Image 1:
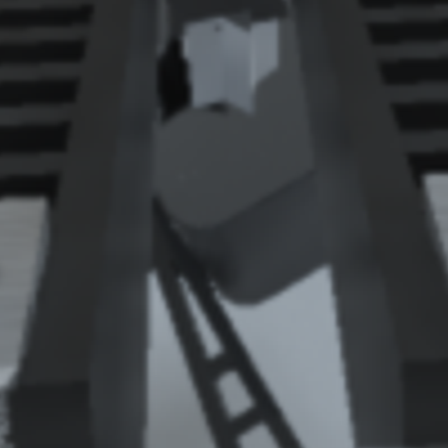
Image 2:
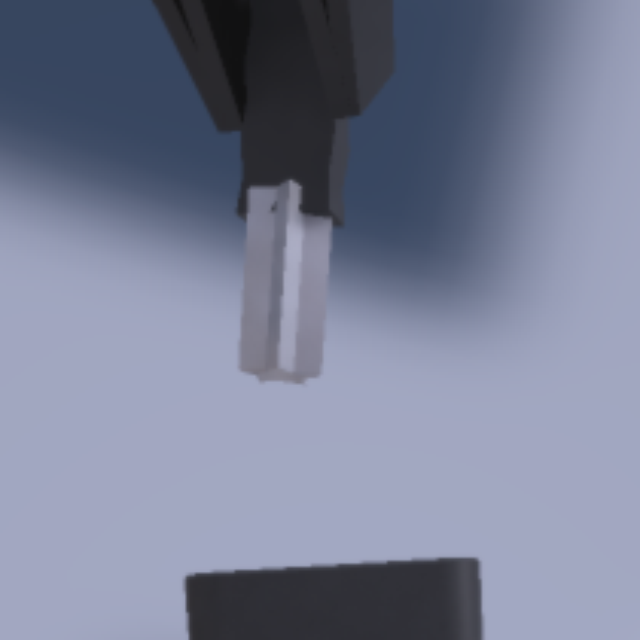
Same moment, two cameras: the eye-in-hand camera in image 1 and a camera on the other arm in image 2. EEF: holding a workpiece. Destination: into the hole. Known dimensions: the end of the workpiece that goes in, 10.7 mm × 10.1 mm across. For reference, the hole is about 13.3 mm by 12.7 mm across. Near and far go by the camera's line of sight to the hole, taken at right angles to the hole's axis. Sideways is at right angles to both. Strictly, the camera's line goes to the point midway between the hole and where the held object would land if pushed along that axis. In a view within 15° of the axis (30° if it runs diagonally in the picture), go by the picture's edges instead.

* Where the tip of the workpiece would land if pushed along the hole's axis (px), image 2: (292, 569)
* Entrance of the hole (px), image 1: (182, 75)
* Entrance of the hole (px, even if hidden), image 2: (269, 574)
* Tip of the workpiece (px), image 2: (280, 376)

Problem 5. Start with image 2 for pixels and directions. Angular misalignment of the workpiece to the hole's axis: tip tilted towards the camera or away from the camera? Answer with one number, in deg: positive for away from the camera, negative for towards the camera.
-1
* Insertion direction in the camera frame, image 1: [0.10, 0.36, 0.93]
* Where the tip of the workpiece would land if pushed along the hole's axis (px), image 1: (253, 136)
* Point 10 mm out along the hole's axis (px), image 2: (264, 501)

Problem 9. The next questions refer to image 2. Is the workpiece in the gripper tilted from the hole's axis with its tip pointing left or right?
Left

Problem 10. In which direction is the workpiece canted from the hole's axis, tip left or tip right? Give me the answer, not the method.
Left

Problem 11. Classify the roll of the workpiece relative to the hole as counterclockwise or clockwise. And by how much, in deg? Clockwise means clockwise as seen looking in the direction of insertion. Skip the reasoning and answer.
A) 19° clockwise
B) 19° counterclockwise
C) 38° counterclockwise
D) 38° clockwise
A

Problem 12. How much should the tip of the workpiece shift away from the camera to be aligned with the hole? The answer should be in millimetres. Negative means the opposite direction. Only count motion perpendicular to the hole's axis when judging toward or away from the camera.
11.9

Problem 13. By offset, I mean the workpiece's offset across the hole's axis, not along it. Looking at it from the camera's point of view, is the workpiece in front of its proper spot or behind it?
front
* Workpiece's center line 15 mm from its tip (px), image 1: (225, 19)
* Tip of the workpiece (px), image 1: (228, 75)
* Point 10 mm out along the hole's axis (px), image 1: (170, 49)
